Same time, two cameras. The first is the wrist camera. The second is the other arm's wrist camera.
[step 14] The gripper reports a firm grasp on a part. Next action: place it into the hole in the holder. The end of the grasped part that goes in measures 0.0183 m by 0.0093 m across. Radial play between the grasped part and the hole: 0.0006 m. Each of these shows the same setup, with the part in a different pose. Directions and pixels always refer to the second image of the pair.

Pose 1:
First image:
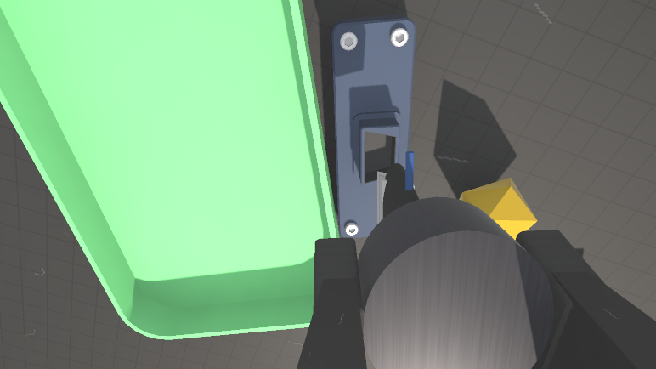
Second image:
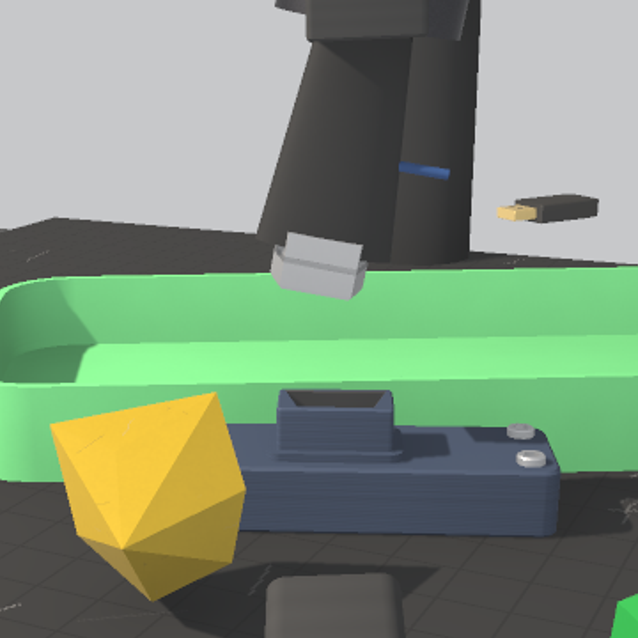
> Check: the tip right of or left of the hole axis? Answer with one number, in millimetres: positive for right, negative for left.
-4
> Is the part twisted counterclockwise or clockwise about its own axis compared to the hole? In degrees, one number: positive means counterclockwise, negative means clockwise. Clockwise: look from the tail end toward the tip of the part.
0.0
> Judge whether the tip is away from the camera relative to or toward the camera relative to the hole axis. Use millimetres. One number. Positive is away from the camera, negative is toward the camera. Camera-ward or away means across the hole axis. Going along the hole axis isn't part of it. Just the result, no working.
-1
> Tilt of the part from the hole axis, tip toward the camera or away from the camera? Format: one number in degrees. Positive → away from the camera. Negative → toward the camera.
0.5
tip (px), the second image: [315, 289]
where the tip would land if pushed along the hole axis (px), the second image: [313, 400]

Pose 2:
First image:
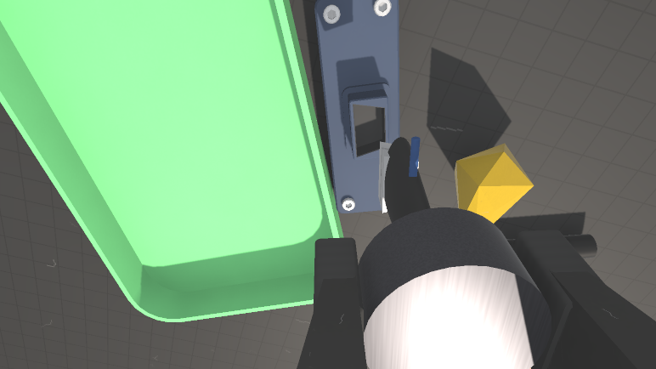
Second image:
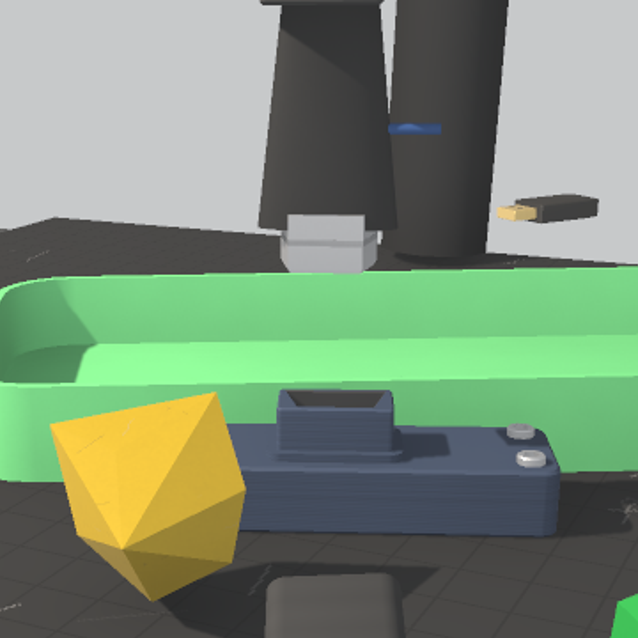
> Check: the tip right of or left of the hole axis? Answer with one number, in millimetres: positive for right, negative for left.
-2
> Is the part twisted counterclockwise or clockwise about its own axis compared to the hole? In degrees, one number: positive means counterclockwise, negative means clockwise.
-3.4
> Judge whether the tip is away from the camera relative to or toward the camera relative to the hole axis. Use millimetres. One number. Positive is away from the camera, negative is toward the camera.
-4
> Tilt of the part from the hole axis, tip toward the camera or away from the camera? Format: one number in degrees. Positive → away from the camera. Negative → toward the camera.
0.0
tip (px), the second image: [326, 268]
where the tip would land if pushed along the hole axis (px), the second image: [324, 405]

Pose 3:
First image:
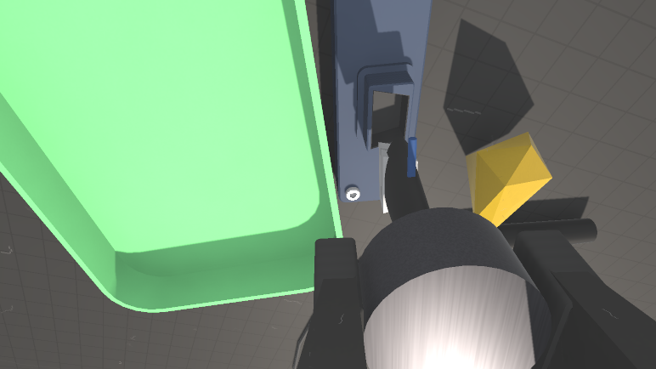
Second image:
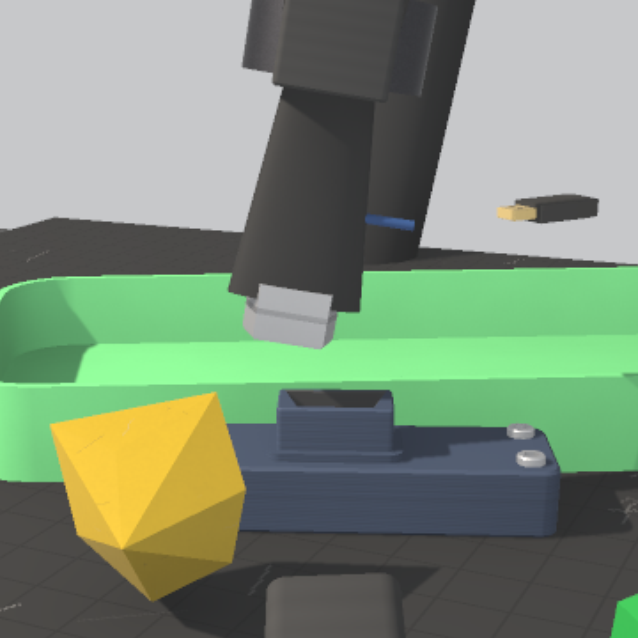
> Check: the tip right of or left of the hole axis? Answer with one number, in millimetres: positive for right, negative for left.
-10
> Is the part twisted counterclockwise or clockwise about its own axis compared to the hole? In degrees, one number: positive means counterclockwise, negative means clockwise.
2.0
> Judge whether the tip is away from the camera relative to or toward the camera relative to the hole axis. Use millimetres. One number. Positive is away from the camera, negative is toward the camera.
0
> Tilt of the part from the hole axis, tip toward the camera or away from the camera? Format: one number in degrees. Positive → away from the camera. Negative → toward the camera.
-3.6
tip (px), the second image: [287, 339]
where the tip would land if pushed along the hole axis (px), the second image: [286, 397]
